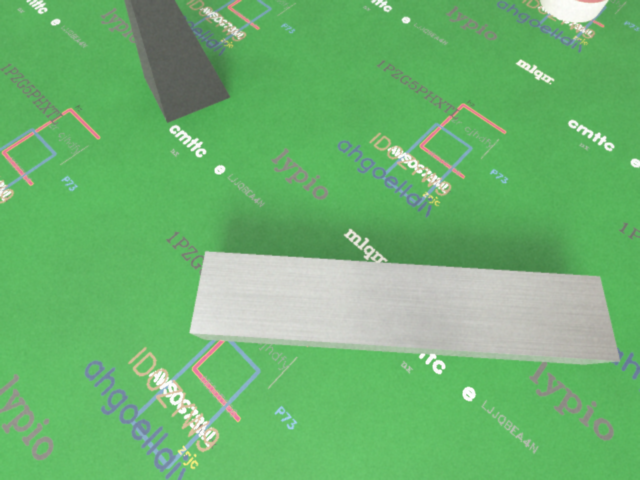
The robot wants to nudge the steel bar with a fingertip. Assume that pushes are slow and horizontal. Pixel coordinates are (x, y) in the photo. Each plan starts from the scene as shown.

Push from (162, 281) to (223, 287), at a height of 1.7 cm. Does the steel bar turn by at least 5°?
No

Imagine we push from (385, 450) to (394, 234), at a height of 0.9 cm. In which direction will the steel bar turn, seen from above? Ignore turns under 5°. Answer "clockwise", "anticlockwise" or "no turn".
clockwise

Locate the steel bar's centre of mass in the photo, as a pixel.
(397, 308)
